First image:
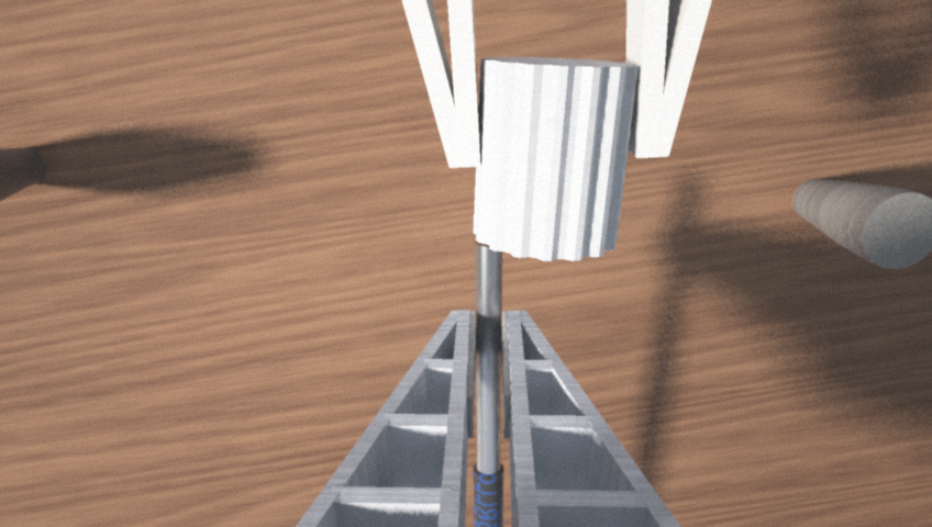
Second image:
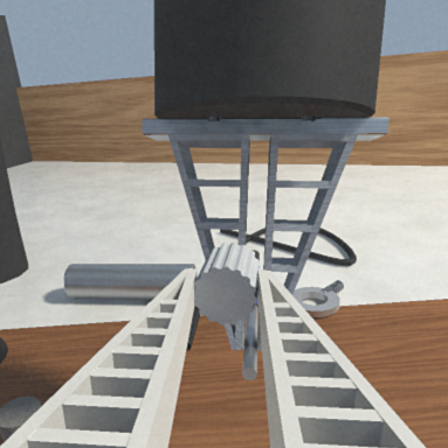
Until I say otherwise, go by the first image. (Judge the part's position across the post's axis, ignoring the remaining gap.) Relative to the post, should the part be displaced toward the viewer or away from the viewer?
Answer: Away from the viewer

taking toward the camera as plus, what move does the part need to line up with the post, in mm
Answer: -51.1 mm

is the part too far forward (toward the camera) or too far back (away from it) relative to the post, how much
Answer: too far forward, 51.1 mm

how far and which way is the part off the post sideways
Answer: 8.5 mm right

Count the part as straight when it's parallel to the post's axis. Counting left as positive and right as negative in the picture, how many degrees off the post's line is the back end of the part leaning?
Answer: -3°
